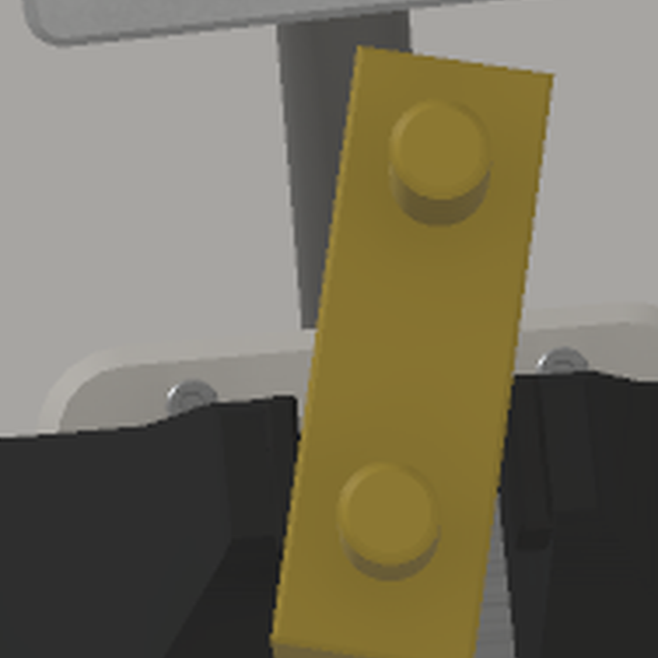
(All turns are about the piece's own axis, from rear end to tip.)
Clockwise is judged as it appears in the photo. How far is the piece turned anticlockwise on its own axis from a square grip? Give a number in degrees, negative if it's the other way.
-14

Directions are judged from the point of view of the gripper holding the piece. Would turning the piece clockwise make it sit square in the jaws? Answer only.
yes

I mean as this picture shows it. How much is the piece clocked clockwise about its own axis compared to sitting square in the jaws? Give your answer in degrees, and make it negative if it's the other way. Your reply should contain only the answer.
+14

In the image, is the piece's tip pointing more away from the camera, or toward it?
toward

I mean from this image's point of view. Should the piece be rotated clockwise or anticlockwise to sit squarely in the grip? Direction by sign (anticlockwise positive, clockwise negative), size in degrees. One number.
+14
